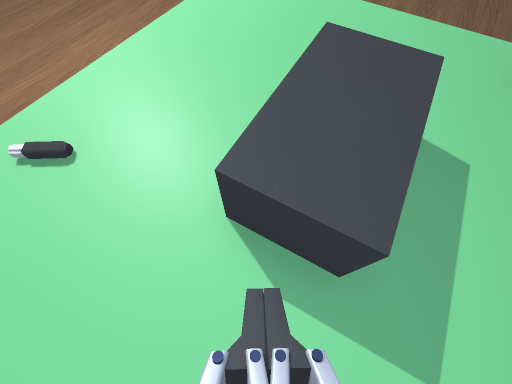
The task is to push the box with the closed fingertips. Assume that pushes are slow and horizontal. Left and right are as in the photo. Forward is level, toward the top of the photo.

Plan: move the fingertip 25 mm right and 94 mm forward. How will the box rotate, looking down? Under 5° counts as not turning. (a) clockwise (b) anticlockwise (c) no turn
a

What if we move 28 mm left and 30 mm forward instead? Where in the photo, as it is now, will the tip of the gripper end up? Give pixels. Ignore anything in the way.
[217, 249]

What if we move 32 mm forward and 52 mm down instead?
[259, 263]
